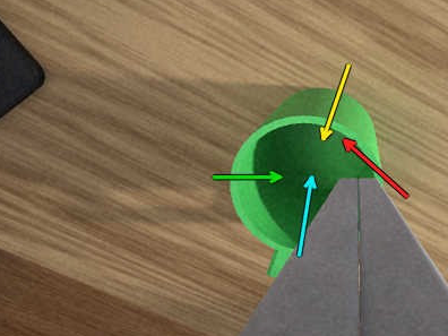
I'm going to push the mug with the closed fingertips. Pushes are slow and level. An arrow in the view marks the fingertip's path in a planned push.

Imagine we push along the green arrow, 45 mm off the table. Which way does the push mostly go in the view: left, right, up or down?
right

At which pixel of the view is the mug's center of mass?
(313, 167)

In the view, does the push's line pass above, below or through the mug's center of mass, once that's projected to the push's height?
Through it

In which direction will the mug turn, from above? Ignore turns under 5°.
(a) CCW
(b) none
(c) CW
b
